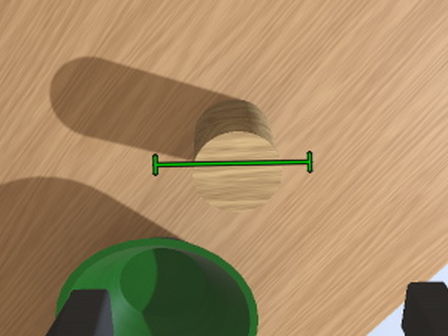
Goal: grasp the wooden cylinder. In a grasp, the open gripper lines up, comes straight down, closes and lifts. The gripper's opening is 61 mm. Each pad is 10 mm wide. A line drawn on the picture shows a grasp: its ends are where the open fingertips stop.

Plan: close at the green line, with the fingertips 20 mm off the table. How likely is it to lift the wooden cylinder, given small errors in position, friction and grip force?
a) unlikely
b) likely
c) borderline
b
